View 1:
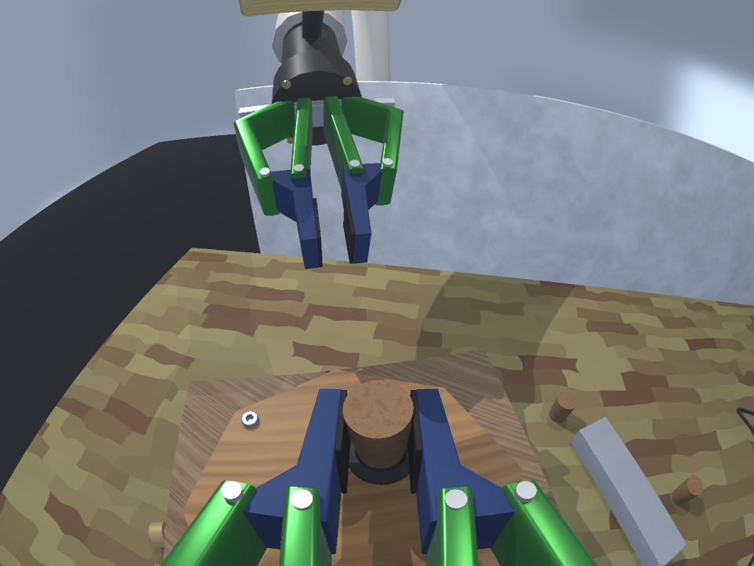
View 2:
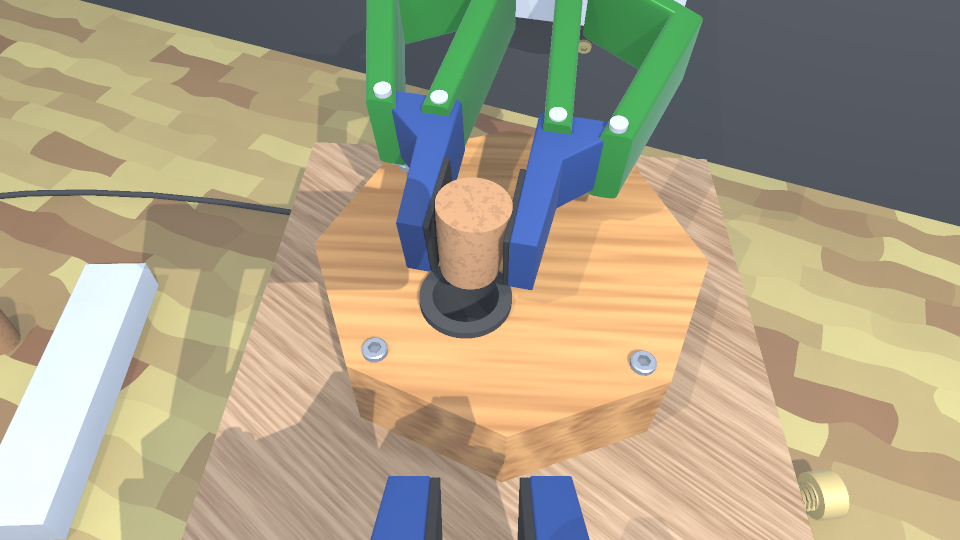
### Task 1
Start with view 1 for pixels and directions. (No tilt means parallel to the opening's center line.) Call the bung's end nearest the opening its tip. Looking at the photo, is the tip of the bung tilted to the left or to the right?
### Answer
To the right.
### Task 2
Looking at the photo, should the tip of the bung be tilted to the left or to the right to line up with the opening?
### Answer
To the left.
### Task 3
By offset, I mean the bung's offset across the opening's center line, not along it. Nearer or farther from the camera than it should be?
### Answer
nearer
